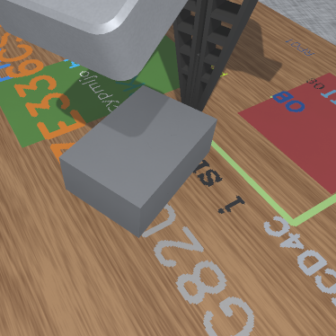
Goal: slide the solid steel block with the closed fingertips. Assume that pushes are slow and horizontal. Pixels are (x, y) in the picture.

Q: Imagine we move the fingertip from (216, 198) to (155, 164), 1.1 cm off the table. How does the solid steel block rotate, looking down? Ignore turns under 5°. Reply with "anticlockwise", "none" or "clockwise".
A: none
